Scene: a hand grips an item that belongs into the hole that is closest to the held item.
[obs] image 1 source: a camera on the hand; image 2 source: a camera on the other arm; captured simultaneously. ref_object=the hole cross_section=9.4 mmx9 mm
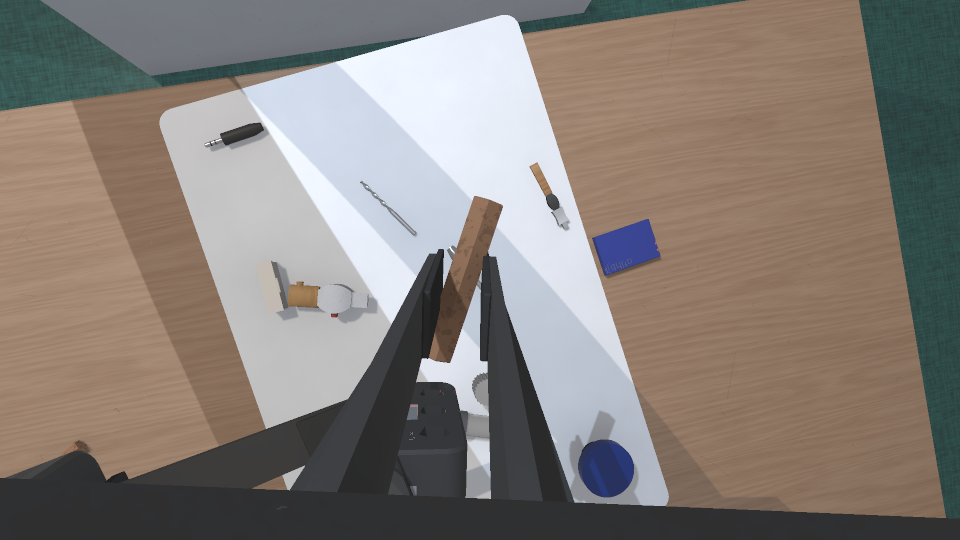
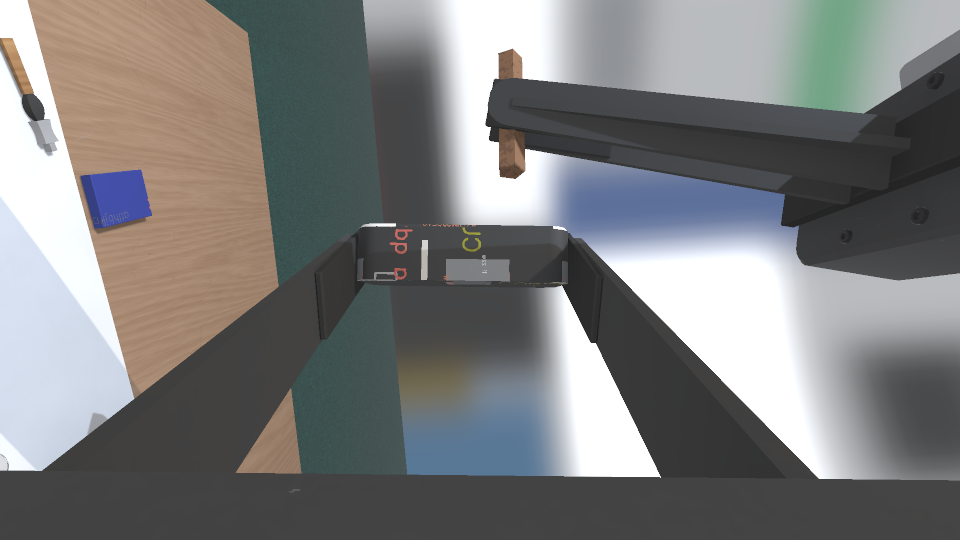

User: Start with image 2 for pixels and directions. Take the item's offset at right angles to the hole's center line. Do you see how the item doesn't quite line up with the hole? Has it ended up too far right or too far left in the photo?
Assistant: It's ended up too far left.

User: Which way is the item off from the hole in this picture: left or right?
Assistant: left

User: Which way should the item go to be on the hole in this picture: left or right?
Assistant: right

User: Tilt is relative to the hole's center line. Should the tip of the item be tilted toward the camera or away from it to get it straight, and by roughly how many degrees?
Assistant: Away from the camera, 17°

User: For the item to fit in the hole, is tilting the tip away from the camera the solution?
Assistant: Yes

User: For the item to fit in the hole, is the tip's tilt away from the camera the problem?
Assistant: No
